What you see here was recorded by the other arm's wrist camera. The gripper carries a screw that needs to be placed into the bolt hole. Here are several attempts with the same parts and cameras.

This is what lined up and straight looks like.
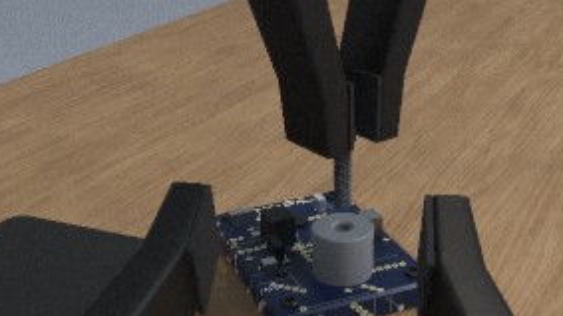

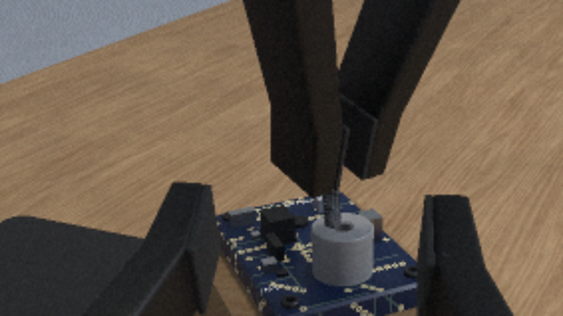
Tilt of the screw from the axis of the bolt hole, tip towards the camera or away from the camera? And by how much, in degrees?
away, 15°
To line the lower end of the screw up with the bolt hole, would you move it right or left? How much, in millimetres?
right, 3 mm
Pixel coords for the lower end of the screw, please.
(332, 222)
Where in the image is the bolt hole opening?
(342, 226)
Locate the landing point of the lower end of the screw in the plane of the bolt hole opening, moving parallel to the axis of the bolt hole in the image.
(332, 233)
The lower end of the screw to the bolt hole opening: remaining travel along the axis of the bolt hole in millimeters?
4 mm

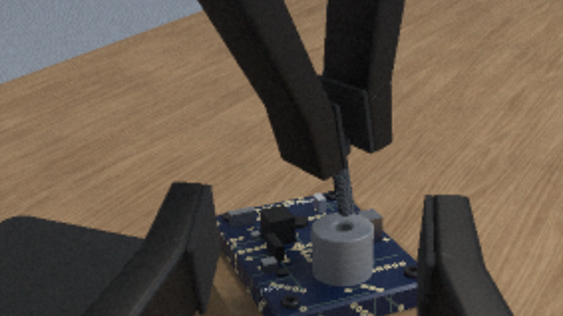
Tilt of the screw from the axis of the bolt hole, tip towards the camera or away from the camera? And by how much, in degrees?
away, 7°
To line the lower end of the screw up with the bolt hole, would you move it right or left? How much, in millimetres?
left, 1 mm
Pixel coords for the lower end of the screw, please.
(346, 211)
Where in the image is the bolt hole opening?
(342, 226)
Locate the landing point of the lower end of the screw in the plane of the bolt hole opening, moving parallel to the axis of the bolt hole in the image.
(346, 225)
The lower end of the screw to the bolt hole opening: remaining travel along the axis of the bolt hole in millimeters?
4 mm

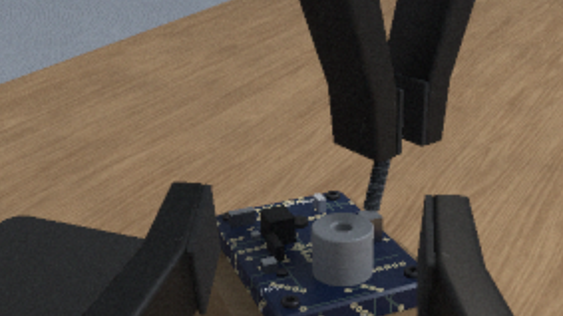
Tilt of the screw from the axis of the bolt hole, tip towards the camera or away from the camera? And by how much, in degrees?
towards, 10°
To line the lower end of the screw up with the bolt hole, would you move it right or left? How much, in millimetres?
left, 8 mm
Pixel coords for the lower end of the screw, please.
(370, 209)
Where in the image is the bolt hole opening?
(342, 226)
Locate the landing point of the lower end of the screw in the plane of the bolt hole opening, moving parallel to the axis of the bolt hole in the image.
(370, 220)
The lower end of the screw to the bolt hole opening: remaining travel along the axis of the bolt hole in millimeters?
4 mm

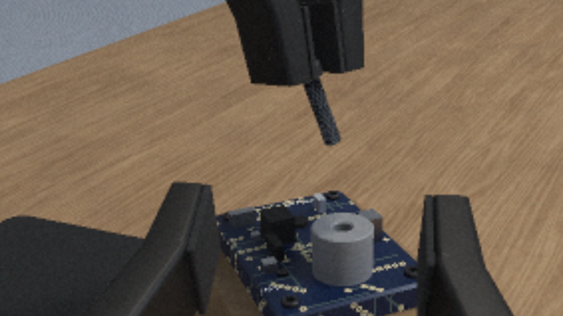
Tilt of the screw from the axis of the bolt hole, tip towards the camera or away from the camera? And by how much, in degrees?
away, 3°
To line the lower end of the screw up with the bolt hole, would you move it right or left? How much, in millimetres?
right, 2 mm
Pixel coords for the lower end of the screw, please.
(333, 141)
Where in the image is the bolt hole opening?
(342, 226)
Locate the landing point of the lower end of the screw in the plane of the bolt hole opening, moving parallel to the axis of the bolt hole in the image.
(333, 221)
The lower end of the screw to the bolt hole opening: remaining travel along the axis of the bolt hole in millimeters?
25 mm

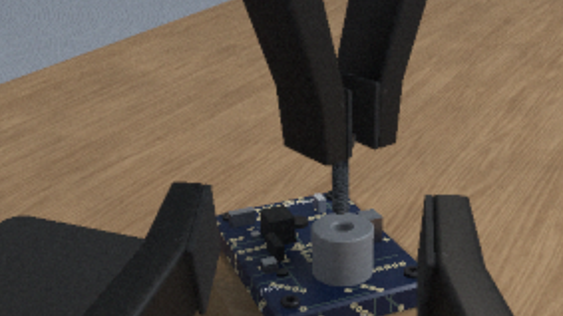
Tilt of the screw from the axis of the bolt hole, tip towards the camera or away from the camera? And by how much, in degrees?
0°
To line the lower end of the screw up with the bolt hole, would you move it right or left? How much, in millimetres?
right, 1 mm
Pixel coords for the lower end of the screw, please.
(340, 210)
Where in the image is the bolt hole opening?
(342, 226)
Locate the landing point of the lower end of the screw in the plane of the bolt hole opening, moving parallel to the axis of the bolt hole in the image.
(340, 227)
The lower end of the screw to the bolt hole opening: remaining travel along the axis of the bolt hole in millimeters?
5 mm

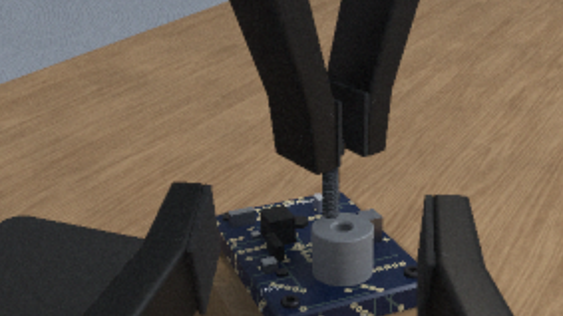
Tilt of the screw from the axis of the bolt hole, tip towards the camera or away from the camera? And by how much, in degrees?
away, 2°
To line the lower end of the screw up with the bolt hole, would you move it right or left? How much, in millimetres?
right, 3 mm
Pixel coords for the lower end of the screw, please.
(330, 215)
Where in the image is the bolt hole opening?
(342, 226)
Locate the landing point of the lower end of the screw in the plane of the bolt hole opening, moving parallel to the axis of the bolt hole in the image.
(331, 221)
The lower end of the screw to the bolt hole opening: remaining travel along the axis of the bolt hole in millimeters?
2 mm
